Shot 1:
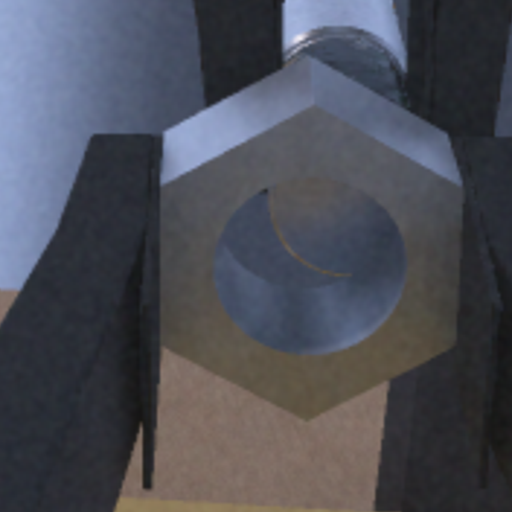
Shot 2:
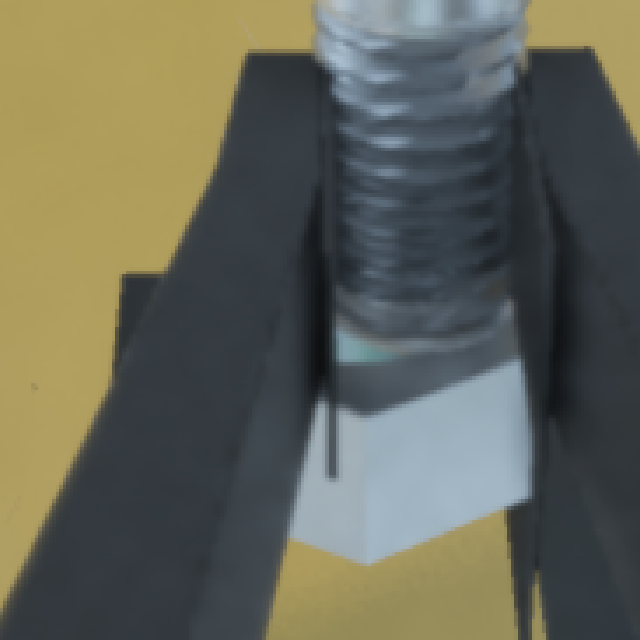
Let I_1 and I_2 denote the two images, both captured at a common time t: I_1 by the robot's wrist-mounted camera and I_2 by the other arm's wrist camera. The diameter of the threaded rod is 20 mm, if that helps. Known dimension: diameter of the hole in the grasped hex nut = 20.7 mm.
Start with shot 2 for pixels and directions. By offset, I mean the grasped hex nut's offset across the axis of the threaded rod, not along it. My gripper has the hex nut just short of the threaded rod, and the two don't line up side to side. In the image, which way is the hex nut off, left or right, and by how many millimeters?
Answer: Left, 5.5 mm

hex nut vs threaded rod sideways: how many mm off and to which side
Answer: 5.5 mm, left

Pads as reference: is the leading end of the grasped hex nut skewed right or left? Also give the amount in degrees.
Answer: 0 degrees

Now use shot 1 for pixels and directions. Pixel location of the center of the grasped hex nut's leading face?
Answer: (304, 206)

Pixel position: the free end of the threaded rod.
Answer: (352, 203)

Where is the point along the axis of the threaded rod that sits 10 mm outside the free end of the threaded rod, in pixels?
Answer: (357, 238)

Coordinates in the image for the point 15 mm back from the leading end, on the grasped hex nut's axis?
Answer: (309, 260)

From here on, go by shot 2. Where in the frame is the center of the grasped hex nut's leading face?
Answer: (361, 299)

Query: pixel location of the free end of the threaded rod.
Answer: (418, 298)

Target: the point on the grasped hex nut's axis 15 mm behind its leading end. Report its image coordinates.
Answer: (362, 425)

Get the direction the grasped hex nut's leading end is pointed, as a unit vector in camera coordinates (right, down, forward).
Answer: [0.00, -0.89, -0.46]

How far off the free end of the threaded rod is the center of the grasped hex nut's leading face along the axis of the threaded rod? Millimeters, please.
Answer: 0.2 mm

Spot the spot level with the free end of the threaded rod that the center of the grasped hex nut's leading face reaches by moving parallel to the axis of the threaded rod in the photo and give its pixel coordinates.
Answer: (361, 297)

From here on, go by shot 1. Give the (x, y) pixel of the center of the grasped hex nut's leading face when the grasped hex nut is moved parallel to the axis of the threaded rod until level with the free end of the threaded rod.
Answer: (304, 206)
